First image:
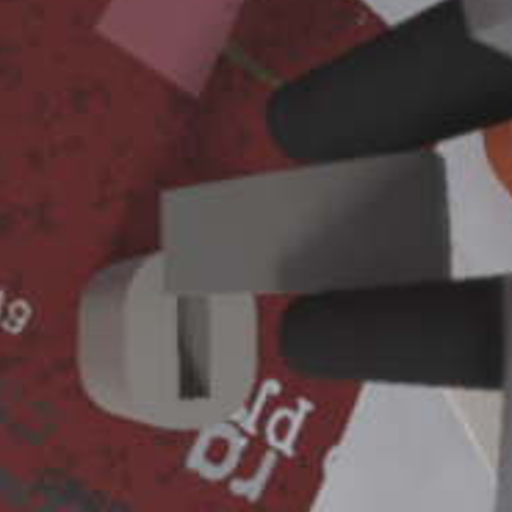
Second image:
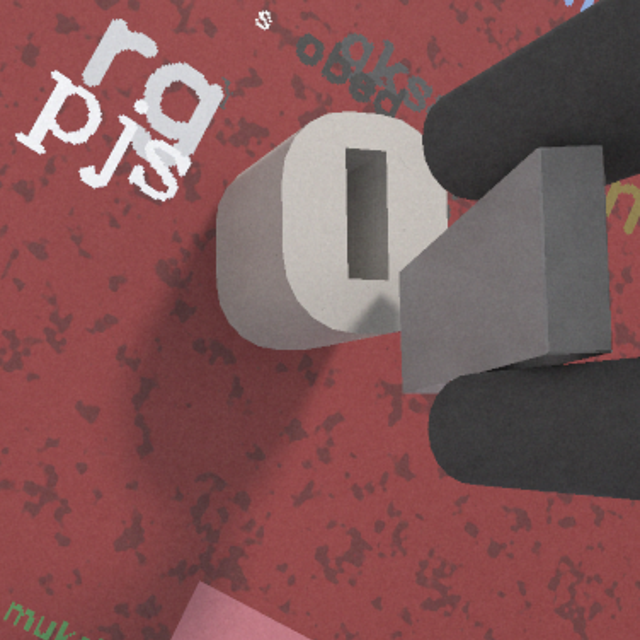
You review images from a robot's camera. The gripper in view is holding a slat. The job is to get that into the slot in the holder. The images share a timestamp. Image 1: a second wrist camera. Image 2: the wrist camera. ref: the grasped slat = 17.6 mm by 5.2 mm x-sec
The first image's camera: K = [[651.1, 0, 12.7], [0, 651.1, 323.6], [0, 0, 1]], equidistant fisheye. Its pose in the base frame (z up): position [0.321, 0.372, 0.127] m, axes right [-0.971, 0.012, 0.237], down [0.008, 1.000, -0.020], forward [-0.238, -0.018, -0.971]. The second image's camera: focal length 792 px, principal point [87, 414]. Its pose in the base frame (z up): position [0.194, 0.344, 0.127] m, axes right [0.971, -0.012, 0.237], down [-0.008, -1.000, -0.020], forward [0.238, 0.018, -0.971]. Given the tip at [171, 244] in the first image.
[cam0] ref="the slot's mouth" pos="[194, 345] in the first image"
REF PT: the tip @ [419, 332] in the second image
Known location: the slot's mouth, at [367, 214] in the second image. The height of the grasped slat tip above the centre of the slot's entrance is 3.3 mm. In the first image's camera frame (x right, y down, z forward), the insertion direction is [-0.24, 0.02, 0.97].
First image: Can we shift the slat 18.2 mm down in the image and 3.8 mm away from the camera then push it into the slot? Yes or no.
No. Tilt the slat's tail end 4° up in the image and 22° toward the camera, pivoting on its tip. Then make that move, and push it straight in.
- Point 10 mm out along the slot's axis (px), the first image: [223, 346]
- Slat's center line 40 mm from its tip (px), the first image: [388, 223]
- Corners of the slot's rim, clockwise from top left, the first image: [176, 292], [209, 292], [210, 398], [177, 400]
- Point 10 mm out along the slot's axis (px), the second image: [410, 194]
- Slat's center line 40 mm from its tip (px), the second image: [533, 270]
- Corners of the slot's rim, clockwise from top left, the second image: [345, 147], [386, 151], [389, 280], [347, 278]
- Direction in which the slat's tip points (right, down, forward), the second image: [0.14, 0.04, 0.99]
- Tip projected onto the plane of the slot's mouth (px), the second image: [404, 335]
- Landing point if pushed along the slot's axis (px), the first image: [163, 246]

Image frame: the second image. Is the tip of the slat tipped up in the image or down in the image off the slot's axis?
Down
